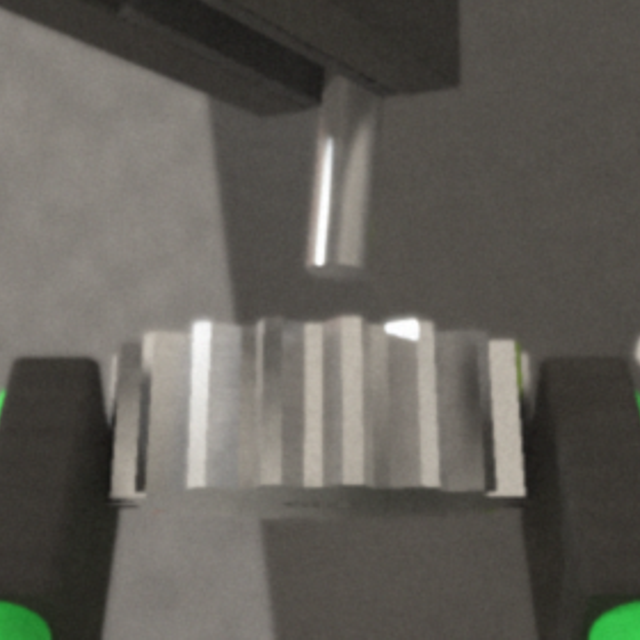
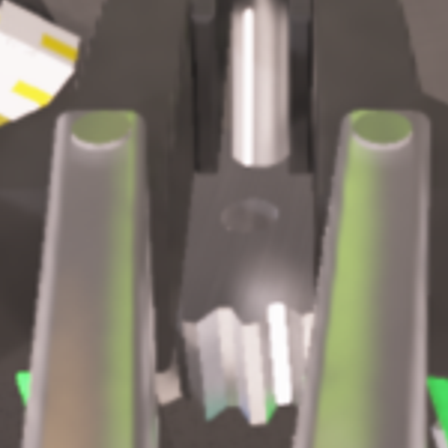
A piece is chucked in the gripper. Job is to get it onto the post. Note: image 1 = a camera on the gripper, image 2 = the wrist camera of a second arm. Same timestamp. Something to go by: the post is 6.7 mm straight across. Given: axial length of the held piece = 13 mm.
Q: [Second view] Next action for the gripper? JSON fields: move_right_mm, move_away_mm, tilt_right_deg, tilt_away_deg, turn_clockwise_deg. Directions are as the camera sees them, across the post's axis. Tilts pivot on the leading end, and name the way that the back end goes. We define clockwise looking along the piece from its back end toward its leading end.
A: {"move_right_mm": 1.2, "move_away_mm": 0.1, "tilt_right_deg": -4, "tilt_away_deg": -3, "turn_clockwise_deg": 0}
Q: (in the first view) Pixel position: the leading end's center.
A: [320, 359]
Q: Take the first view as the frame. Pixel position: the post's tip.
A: [338, 272]
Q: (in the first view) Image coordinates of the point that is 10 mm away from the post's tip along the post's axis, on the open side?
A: [330, 373]
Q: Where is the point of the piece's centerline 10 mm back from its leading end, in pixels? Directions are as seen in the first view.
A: [320, 467]
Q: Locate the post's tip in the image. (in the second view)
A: [260, 151]
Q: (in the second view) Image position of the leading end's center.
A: [249, 215]
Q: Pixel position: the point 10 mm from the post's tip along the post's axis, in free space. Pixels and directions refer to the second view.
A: [259, 224]
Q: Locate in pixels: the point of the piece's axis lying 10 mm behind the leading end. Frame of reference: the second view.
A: [255, 284]
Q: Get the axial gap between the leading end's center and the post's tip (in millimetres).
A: 8.6
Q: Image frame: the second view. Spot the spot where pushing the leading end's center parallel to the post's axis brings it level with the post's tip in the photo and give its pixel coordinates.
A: [249, 151]
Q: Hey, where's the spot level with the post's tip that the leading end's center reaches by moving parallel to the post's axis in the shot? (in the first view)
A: [327, 272]
